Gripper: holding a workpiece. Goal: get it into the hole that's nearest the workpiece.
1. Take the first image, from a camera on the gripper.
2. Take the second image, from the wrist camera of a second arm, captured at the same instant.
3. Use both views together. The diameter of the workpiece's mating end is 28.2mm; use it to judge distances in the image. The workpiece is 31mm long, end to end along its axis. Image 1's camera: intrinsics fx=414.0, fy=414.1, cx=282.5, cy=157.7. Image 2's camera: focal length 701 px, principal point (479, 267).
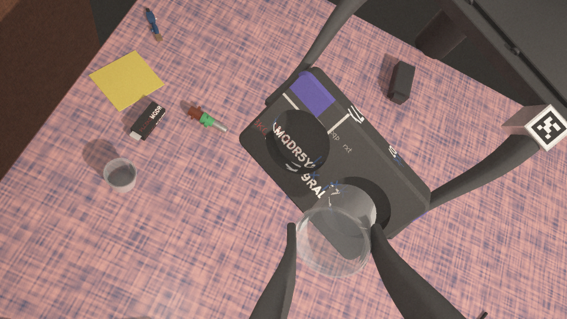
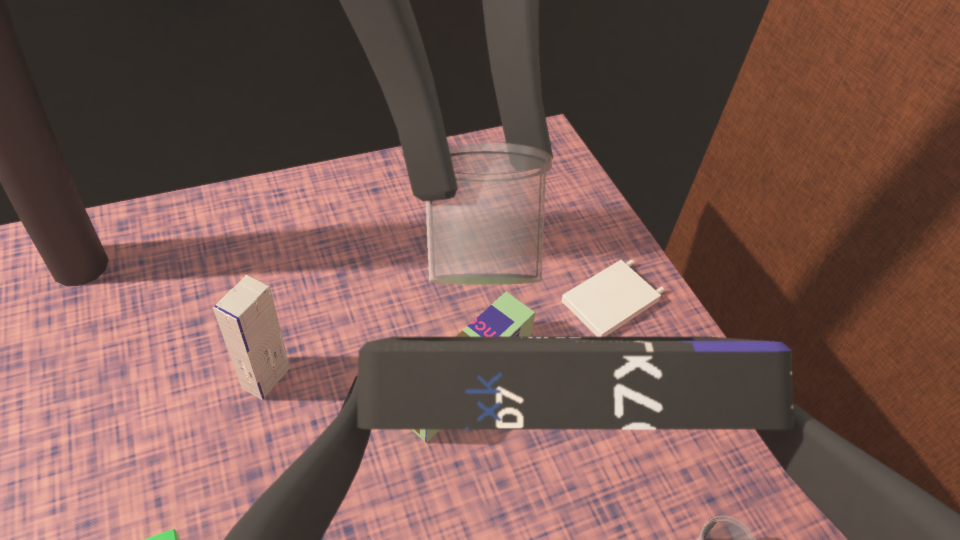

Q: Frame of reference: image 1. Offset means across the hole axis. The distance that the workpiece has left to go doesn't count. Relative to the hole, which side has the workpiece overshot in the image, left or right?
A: Left
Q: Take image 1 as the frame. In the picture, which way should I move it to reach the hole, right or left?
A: right
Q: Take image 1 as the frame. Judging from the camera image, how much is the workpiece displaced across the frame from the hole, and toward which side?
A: 3.4 mm toward the left
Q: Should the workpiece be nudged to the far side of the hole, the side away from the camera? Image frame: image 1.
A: Yes
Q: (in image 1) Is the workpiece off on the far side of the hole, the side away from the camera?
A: No
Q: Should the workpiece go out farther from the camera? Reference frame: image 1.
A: Yes
